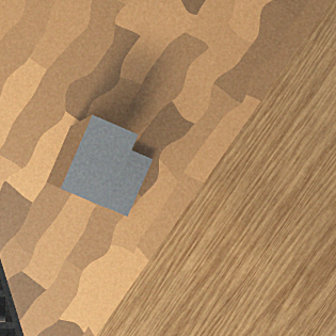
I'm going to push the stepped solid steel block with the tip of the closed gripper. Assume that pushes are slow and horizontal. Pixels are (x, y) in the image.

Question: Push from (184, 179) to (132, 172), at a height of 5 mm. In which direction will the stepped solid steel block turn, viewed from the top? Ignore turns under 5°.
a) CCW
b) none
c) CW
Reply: b
